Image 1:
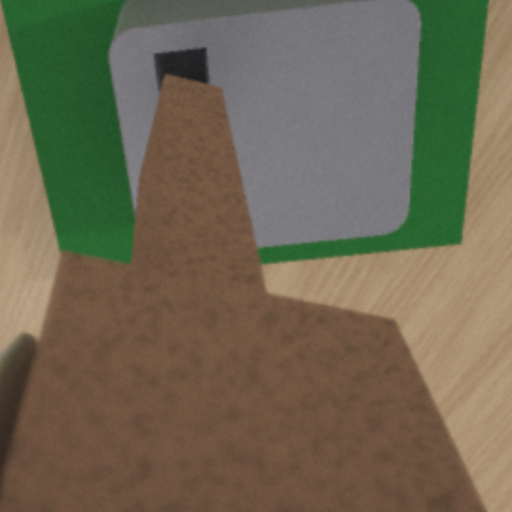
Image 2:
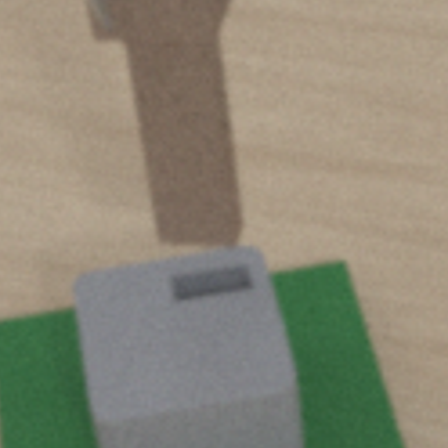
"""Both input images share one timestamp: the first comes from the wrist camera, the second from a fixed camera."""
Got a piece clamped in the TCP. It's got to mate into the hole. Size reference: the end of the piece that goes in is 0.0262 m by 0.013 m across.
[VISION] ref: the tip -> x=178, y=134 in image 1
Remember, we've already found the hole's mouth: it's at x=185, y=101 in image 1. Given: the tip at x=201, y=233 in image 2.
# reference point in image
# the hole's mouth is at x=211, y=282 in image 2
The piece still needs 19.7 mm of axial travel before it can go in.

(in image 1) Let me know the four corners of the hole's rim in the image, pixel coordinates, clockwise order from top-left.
x=152, y=53, x=206, y=47, x=215, y=146, x=166, y=152
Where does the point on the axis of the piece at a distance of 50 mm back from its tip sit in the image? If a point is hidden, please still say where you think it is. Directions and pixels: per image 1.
x=183, y=248
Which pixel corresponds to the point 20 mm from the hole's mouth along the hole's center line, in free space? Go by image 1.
x=187, y=131
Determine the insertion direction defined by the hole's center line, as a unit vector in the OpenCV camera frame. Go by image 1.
[0.00, -0.50, 0.87]
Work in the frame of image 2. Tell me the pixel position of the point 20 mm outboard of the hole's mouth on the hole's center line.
x=204, y=236
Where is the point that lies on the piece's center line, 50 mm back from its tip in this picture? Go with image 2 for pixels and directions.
x=182, y=109
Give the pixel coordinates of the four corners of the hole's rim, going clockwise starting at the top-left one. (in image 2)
x=170, y=277, x=246, y=264, x=252, y=288, x=175, y=301
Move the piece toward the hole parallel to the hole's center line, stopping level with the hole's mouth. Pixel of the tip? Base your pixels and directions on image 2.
x=208, y=279
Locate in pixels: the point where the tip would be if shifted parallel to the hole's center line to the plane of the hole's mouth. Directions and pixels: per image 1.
x=177, y=105
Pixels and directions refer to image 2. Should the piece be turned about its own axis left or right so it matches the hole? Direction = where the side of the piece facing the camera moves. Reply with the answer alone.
right
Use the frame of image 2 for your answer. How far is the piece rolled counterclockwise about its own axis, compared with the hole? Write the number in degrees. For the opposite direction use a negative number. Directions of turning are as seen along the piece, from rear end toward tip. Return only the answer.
-20.9
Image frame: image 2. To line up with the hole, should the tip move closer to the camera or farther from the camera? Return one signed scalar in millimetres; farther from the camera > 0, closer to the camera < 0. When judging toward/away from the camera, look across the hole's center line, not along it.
-2.1
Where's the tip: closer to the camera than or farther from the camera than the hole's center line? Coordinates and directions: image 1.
farther
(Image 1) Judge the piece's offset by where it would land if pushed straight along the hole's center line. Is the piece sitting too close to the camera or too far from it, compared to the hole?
Too far
